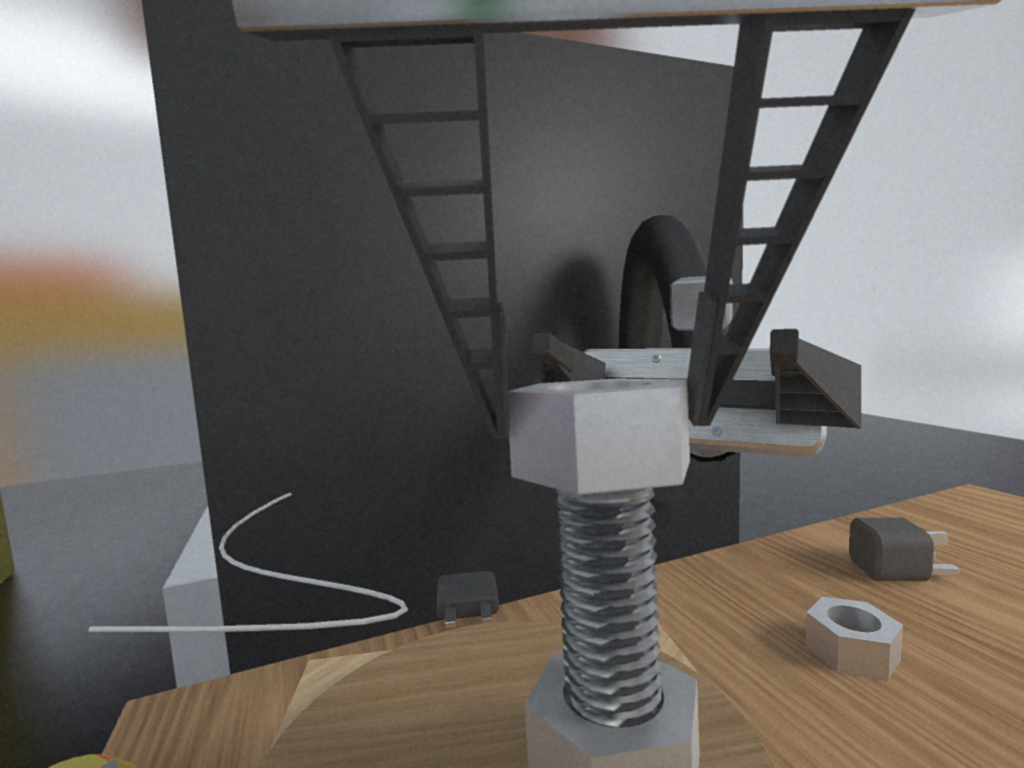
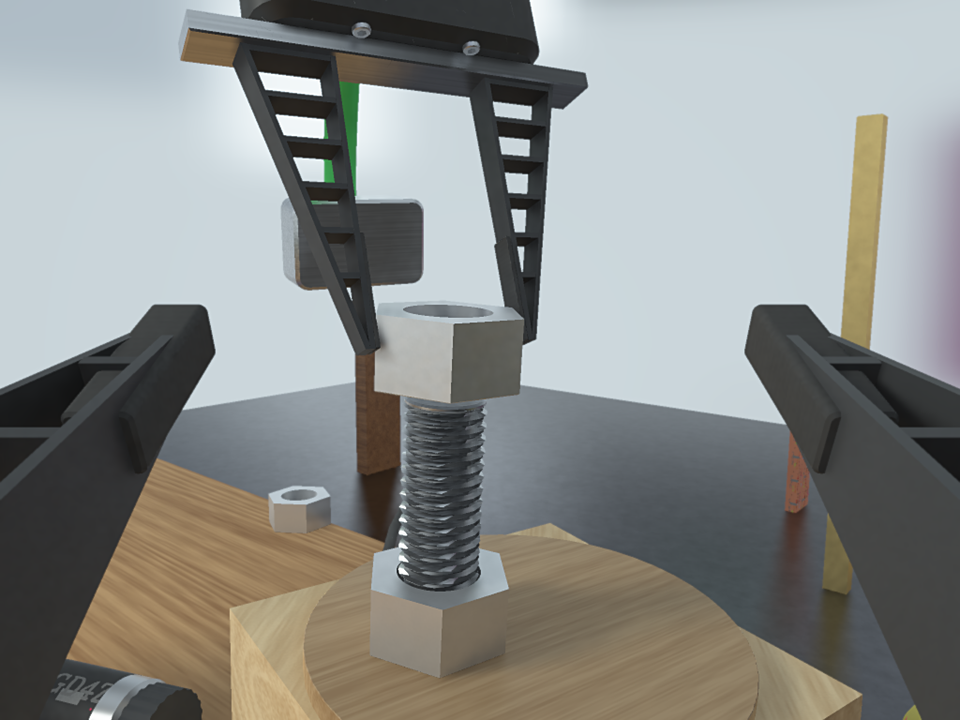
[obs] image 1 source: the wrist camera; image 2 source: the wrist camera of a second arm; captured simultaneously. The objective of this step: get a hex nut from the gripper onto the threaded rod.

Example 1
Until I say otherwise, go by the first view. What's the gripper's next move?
It's lined up and straight, so push it straight on.
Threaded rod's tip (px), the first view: [603, 483]
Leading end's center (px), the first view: [602, 469]
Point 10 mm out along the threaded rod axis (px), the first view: [601, 443]
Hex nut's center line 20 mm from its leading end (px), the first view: [599, 386]
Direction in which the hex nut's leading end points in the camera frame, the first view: [0.06, 1.00, 0.06]
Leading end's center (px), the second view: [445, 383]
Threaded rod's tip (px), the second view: [445, 396]
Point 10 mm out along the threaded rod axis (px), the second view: [447, 361]
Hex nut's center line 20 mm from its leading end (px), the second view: [448, 312]
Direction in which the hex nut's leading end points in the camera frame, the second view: [-0.05, 0.98, 0.20]
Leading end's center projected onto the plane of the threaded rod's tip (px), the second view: [445, 396]
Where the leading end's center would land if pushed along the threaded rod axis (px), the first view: [603, 484]
